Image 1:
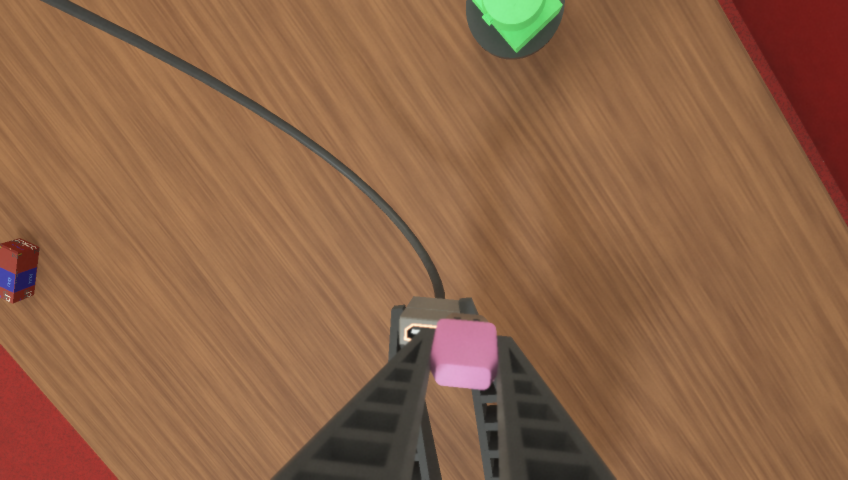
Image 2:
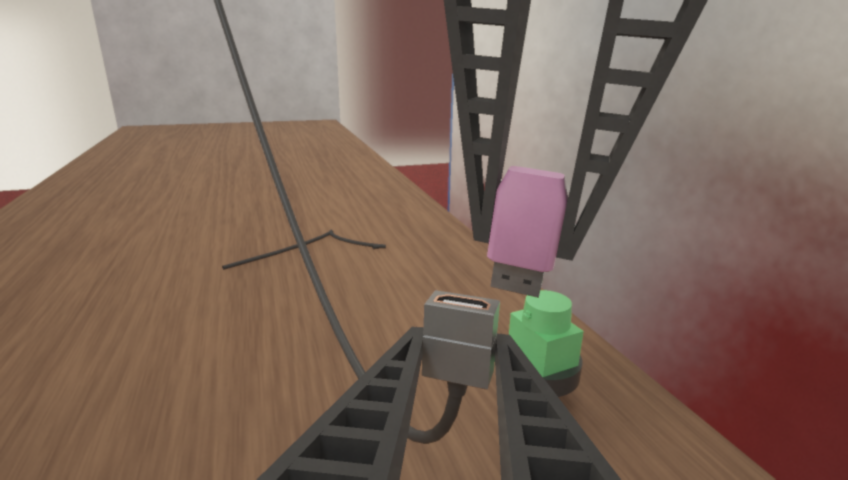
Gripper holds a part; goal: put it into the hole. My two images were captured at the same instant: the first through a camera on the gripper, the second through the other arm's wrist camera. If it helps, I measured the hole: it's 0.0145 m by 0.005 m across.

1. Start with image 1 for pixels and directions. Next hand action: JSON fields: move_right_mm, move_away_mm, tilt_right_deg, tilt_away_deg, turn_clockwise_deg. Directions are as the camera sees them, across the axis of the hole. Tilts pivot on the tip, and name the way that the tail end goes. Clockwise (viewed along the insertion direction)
{"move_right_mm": -10.7, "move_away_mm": 11.3, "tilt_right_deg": -5, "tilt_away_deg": -3, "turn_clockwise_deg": -1}
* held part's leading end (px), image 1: (466, 319)
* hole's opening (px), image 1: (427, 333)
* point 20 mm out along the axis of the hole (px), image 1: (415, 358)
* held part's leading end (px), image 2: (515, 289)
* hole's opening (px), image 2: (462, 301)
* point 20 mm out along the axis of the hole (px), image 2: (467, 234)
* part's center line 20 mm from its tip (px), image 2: (526, 225)
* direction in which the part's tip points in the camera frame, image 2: [-0.09, 0.92, 0.38]
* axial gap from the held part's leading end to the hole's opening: 2.9 mm
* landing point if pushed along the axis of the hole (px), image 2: (514, 298)
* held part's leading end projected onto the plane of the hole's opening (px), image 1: (467, 316)
